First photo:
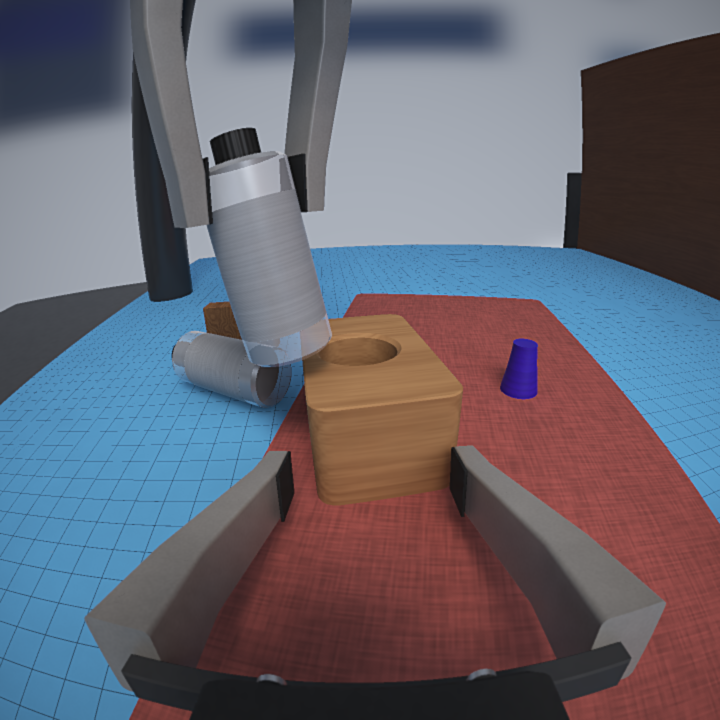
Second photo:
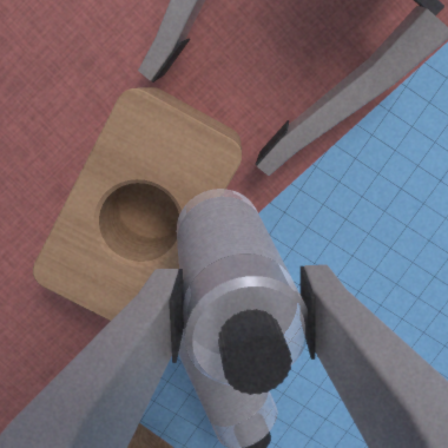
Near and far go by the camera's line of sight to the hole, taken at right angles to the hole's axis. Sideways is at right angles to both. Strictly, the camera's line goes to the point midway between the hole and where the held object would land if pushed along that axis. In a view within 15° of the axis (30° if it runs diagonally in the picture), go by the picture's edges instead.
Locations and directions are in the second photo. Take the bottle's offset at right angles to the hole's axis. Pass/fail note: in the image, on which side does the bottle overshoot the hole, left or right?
Right

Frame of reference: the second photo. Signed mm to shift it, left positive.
33.5 mm

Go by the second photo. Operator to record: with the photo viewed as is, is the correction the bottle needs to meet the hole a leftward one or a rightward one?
Leftward

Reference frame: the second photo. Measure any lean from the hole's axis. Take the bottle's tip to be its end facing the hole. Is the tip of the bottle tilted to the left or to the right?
The tip is tilted to the left.

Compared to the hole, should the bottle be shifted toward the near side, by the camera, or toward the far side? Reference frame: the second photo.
Toward the far side, 16.0 mm.

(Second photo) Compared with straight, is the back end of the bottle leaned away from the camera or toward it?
Away from the camera

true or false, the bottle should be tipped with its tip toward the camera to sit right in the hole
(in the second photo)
false

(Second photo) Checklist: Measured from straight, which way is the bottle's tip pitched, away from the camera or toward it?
The tip is pitched 3° toward the camera.
